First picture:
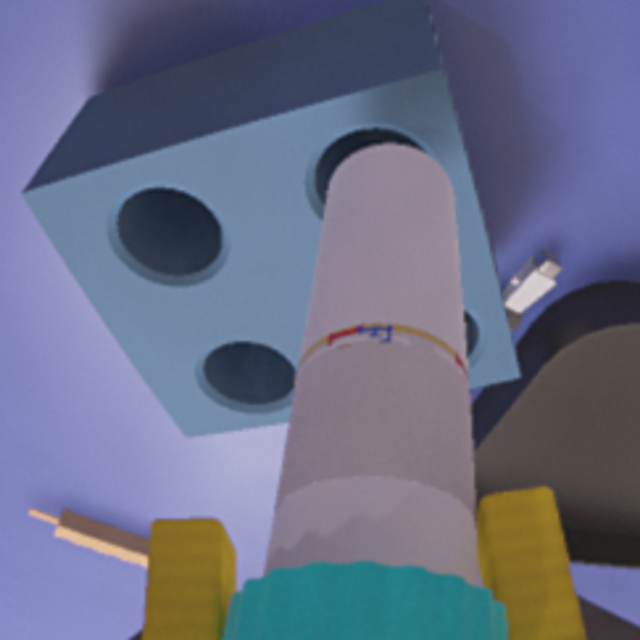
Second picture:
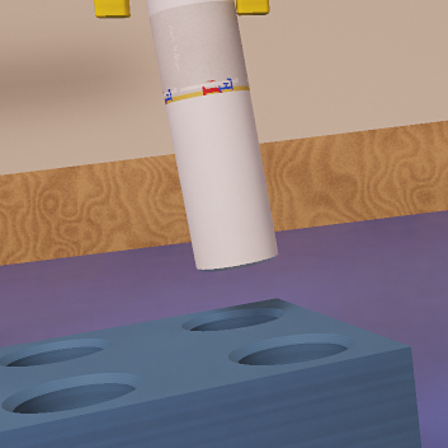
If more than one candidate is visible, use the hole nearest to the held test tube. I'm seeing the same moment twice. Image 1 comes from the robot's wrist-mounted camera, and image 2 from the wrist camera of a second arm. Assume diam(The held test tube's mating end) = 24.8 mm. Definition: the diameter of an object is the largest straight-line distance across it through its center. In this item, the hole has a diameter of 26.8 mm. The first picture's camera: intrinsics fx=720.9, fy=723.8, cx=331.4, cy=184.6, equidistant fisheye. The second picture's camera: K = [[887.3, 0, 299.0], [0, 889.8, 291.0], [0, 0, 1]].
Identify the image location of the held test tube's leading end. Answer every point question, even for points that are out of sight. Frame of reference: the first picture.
[390, 196]
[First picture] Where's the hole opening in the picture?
[374, 185]
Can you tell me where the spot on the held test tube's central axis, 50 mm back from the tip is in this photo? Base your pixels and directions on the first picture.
[382, 389]
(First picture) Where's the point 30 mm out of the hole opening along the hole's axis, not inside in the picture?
[375, 272]
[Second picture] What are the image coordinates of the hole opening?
[233, 319]
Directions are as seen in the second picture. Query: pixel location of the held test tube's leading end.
[238, 263]
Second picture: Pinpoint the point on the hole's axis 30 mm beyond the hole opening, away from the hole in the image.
[220, 217]
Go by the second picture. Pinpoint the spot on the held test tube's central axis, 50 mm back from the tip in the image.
[207, 95]
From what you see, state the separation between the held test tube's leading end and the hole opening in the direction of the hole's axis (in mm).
15.1 mm
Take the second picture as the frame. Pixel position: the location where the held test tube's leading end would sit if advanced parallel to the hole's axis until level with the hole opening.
[244, 313]
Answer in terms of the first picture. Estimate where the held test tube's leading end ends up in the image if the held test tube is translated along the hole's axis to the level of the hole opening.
[388, 157]
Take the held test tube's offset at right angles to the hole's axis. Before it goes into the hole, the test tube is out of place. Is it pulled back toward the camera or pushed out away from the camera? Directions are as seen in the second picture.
Pushed out
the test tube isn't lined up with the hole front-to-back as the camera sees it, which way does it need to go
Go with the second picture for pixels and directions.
forward, toward the camera
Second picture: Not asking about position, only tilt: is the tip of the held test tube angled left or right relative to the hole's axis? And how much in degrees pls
right, 3 deg
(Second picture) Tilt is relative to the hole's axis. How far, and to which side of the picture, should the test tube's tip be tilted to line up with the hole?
3° to the left
